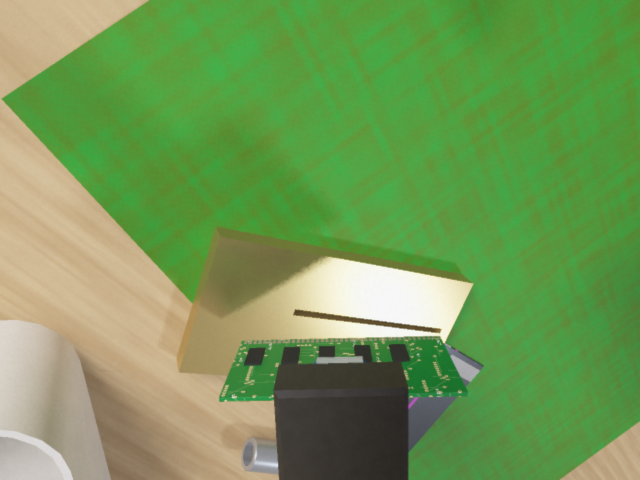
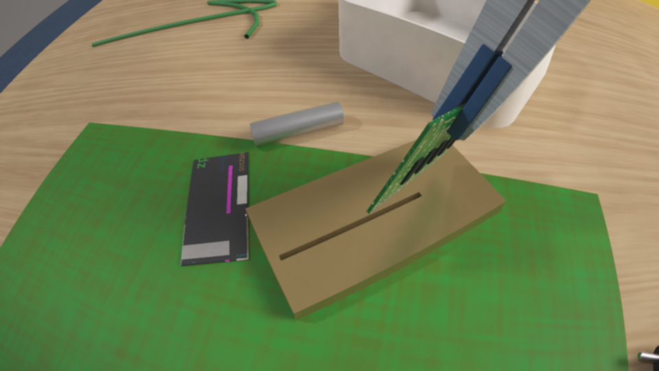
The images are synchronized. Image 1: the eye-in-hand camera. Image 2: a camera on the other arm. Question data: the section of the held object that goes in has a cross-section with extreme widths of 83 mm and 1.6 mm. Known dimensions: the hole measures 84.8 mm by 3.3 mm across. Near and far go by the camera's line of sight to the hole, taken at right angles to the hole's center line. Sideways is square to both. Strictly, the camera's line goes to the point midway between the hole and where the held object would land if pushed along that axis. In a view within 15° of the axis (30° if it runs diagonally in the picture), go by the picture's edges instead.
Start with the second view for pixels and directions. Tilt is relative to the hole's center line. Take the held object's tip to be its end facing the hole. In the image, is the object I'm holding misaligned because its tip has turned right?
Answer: No
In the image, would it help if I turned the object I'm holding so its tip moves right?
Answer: Yes
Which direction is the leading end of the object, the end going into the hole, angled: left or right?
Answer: left
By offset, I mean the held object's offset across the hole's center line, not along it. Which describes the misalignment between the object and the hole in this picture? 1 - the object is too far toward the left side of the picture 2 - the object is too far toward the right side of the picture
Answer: 2
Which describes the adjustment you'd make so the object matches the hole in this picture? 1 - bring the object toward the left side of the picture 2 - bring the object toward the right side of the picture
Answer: 1
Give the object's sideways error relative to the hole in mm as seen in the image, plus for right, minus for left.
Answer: +25 mm
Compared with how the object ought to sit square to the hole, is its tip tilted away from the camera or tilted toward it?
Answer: Toward it
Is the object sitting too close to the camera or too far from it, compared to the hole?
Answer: Too far
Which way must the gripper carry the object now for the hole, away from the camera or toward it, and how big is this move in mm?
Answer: Toward the camera, 16 mm.
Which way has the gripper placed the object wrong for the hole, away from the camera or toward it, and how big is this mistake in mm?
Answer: Away from the camera, 16 mm.
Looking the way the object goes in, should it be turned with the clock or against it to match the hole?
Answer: With it
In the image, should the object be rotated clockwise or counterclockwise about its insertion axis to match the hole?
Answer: clockwise
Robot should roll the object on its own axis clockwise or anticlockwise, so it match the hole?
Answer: clockwise
